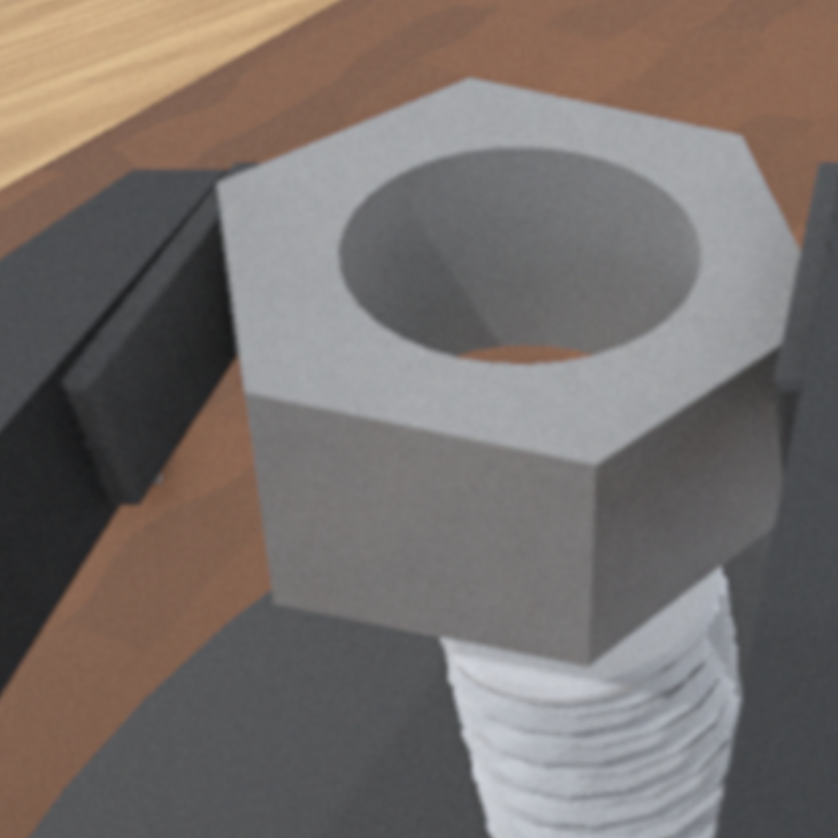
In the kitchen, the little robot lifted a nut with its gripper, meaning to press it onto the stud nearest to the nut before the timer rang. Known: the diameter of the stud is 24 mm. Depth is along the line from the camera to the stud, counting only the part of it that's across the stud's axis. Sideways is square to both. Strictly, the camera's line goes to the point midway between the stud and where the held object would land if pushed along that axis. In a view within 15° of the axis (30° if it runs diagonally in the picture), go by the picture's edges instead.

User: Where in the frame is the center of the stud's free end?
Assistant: (582, 589)
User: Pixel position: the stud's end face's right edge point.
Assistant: (711, 558)
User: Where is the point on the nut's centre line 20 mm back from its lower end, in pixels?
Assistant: (525, 251)
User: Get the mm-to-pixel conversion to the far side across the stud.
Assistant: 8.1
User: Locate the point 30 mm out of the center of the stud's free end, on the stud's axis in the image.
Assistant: (525, 291)
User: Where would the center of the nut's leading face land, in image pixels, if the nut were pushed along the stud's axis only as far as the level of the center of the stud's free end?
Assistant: (554, 591)
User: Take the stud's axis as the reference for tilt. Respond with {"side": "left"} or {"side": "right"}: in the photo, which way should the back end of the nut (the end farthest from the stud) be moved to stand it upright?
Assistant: {"side": "left"}
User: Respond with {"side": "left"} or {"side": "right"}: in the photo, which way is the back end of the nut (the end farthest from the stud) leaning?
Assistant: {"side": "right"}
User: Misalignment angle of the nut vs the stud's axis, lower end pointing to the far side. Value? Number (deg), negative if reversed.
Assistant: +8
